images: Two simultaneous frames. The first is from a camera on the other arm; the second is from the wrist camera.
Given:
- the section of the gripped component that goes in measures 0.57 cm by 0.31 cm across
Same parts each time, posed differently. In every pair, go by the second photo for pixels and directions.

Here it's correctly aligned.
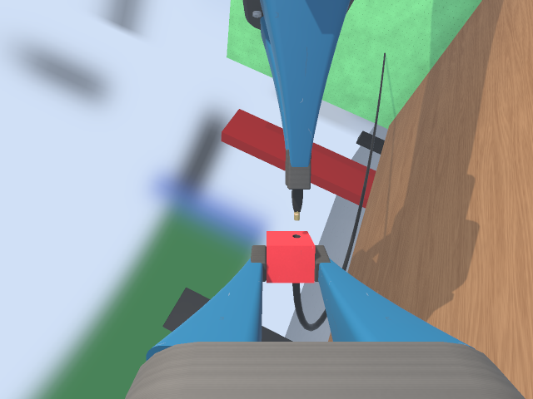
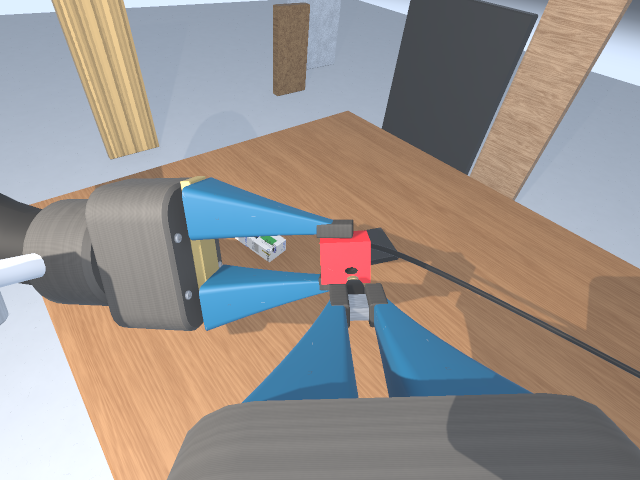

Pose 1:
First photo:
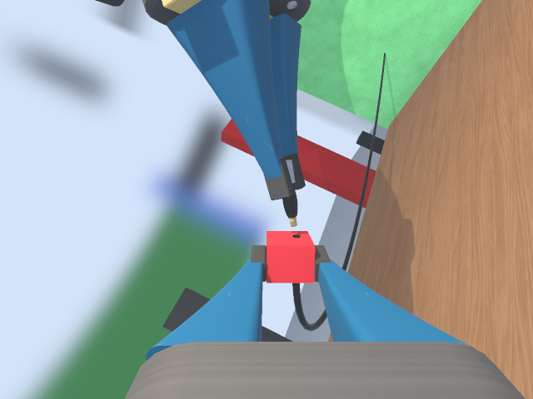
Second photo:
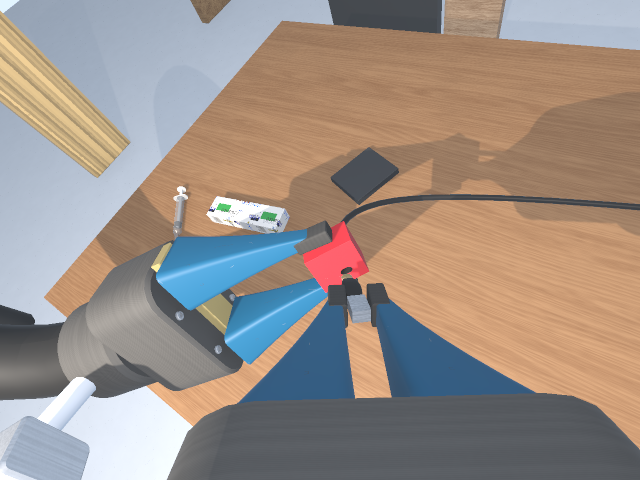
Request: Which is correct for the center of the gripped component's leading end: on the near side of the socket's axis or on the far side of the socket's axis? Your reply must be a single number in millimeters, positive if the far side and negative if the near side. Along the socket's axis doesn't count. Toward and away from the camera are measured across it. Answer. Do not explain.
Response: -1.3
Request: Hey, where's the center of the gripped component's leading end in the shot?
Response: (346, 276)
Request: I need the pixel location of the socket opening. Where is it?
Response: (346, 270)

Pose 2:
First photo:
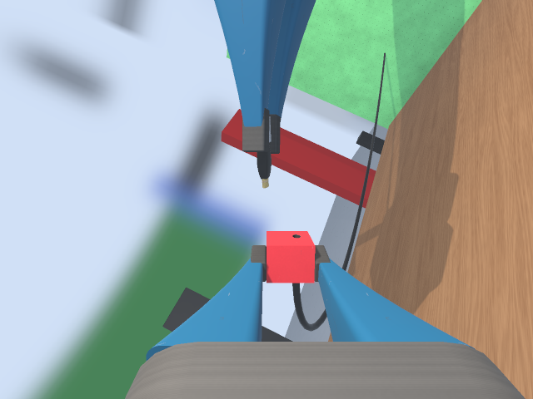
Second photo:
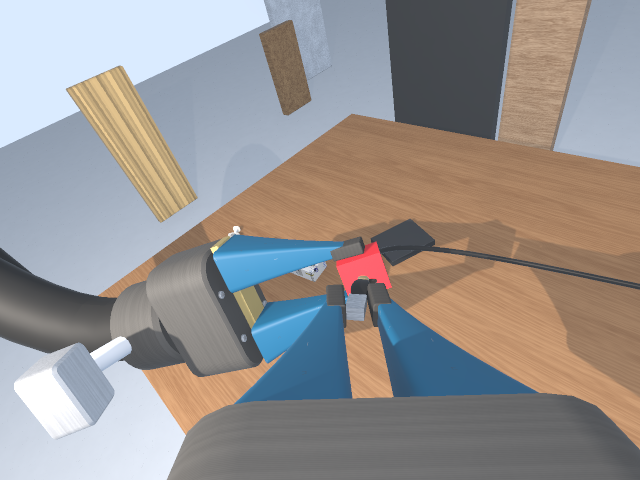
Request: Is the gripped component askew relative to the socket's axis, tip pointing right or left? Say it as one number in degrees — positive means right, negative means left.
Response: 10
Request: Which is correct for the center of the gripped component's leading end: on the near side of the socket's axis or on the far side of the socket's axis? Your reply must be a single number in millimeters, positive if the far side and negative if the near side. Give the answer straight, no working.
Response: -16.4
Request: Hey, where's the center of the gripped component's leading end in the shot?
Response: (363, 278)
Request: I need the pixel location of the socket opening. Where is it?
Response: (371, 281)

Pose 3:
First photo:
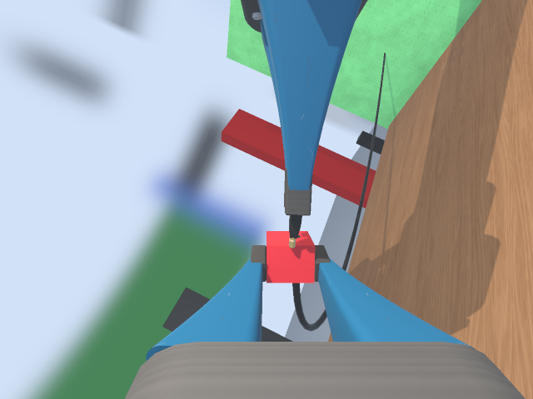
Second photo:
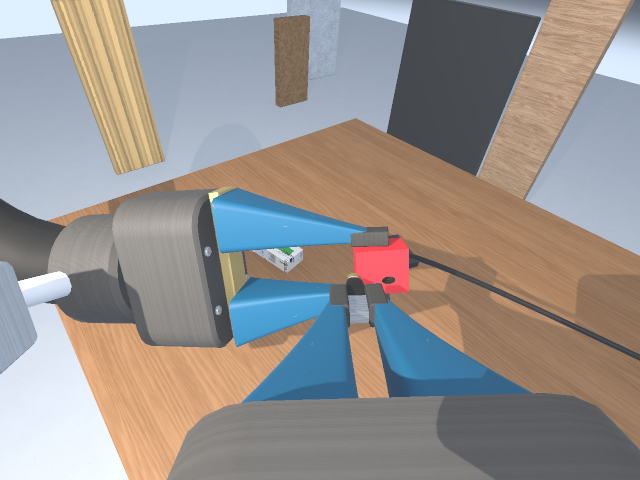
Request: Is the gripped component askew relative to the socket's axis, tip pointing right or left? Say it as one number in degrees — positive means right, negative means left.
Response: 2
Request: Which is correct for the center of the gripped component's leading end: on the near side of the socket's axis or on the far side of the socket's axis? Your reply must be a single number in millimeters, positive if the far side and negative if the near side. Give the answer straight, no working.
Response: -8.4
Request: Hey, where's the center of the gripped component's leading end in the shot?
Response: (353, 275)
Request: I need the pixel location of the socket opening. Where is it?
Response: (388, 280)
